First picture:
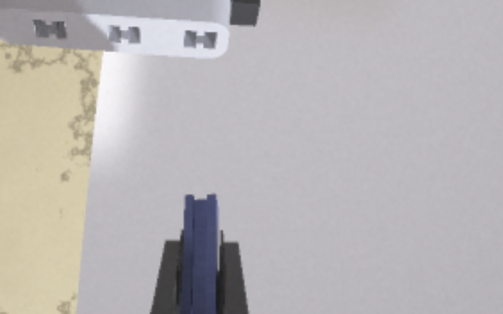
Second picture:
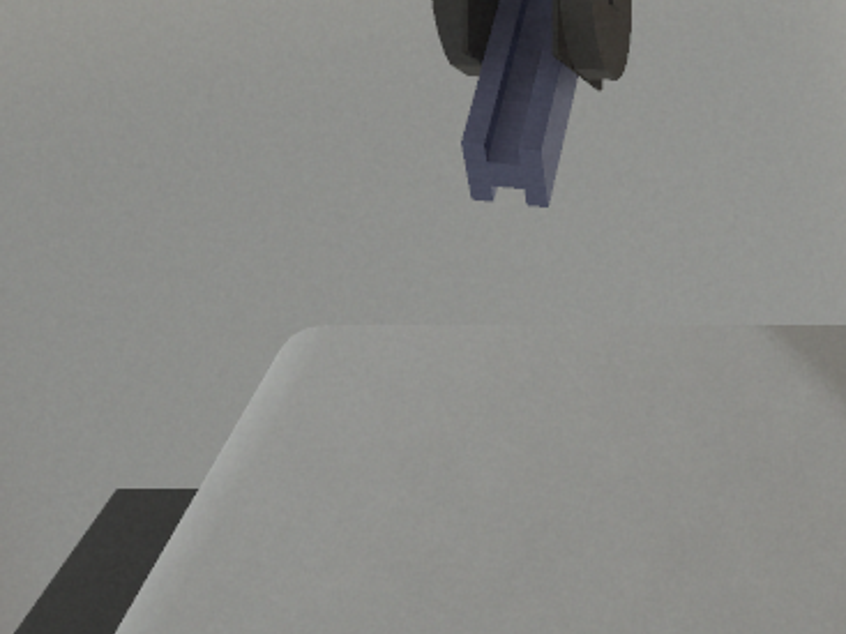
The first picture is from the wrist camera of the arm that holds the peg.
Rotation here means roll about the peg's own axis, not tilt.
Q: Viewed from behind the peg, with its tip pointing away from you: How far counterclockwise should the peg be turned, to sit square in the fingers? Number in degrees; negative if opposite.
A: -7

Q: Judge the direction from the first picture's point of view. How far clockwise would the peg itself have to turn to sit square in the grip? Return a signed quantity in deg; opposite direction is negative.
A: +7

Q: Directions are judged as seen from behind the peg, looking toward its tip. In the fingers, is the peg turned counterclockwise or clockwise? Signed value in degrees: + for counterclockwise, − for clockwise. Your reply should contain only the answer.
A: +7
